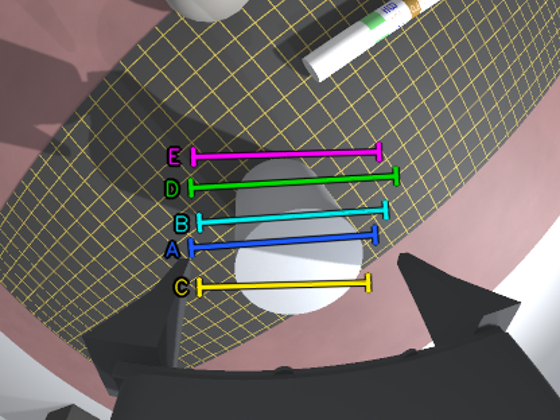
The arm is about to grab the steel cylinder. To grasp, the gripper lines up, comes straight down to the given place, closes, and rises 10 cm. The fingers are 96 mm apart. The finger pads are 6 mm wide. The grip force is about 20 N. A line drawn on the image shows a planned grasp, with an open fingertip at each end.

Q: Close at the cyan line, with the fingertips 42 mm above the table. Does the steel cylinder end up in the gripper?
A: Yes.
